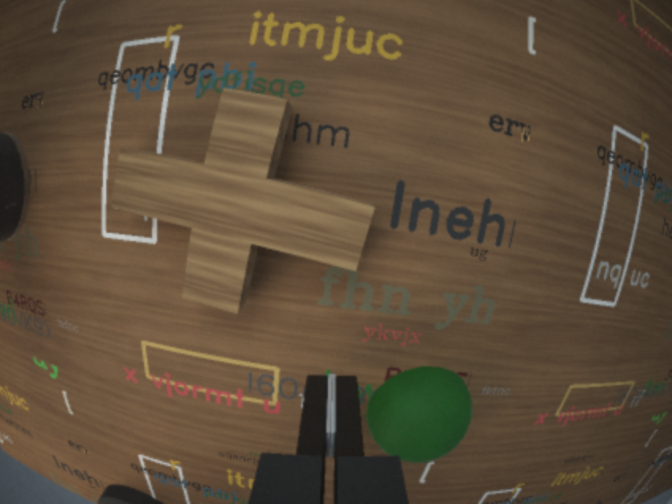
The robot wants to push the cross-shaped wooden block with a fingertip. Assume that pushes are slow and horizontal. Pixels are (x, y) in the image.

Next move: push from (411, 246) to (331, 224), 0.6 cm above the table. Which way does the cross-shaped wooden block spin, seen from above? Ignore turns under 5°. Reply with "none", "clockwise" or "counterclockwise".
none
